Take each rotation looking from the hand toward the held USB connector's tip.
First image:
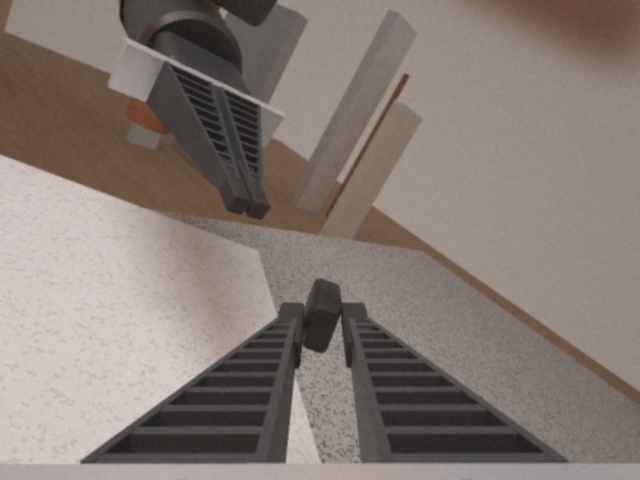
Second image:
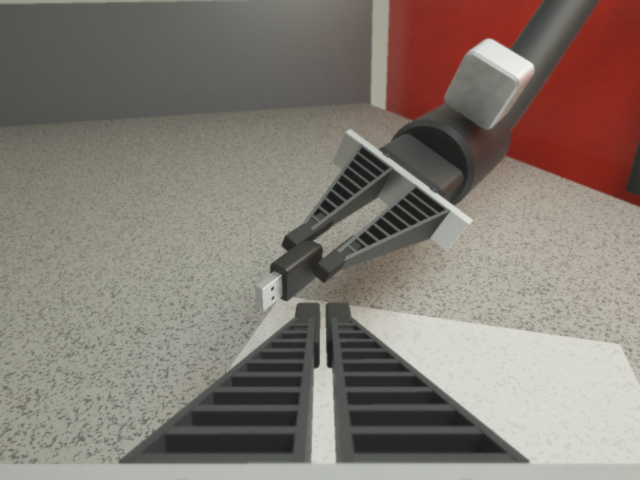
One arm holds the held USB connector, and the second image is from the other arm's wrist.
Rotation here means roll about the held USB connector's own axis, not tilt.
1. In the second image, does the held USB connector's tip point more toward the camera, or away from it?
Toward
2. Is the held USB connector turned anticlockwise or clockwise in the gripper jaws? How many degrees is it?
Clockwise, 19°
